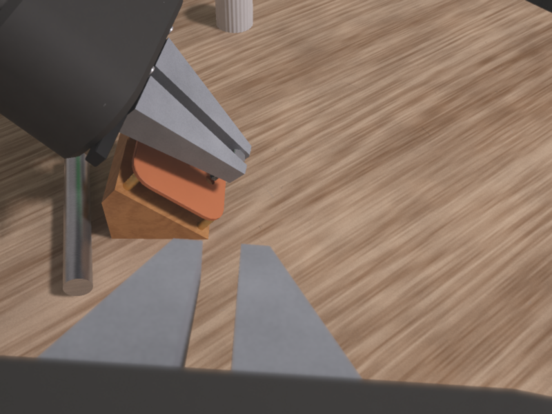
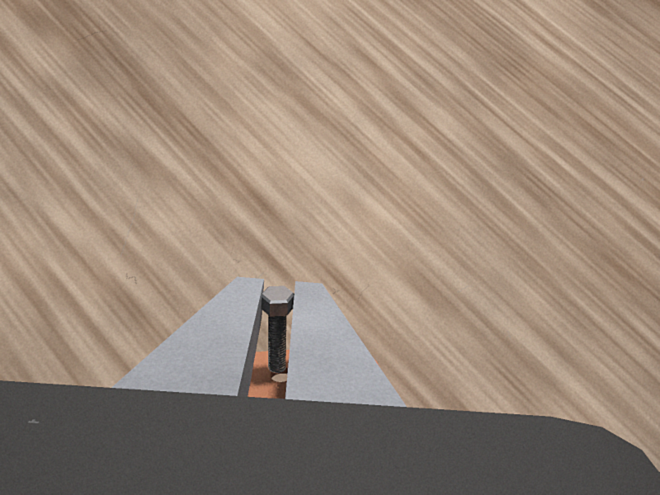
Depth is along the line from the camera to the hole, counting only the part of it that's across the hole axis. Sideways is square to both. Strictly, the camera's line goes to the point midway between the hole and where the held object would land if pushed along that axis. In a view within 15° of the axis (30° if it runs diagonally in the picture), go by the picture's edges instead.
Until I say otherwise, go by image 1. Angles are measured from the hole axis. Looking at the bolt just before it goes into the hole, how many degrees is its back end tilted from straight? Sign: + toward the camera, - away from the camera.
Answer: +3°
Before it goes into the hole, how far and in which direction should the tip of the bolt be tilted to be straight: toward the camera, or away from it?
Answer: 3° toward the camera
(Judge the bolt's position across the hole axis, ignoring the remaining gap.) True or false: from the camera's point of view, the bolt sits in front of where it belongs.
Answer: False
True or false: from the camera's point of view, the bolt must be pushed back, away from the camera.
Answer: False
